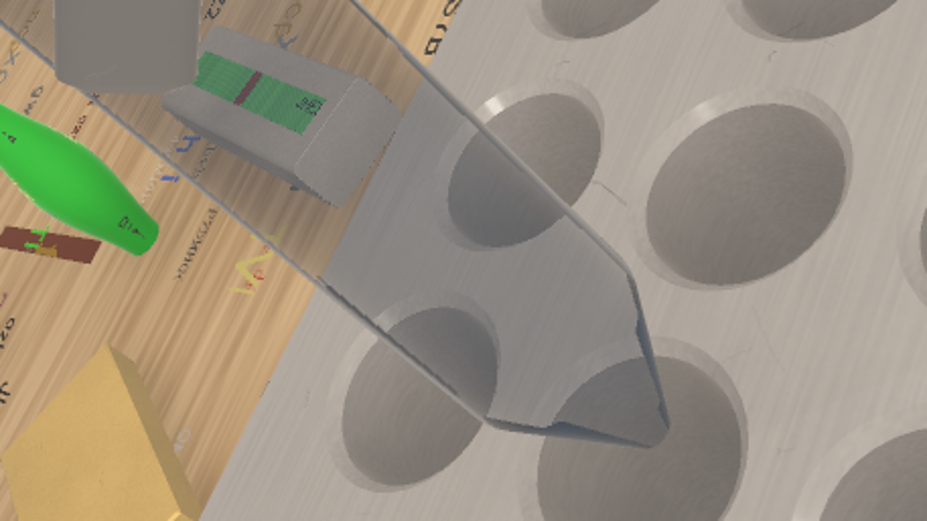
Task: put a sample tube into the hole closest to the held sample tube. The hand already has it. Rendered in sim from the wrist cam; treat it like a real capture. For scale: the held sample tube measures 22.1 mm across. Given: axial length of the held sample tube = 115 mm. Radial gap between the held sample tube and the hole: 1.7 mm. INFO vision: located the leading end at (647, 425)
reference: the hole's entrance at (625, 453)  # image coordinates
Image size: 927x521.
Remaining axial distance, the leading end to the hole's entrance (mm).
6.1 mm
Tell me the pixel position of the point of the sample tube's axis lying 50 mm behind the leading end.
(355, 164)
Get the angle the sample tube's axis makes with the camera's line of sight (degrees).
41.3 deg
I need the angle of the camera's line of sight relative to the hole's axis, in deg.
40.0 deg
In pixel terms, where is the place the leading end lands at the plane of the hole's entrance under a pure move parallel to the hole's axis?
(677, 450)
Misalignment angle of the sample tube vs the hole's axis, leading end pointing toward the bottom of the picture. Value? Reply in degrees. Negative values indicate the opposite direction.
1.1
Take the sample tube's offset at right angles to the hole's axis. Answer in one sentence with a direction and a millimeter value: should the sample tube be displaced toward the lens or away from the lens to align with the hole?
It should be displaced 5.0 mm away from the lens.
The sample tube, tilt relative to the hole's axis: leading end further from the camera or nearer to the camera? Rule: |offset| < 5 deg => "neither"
neither
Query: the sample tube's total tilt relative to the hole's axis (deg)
1.7 deg
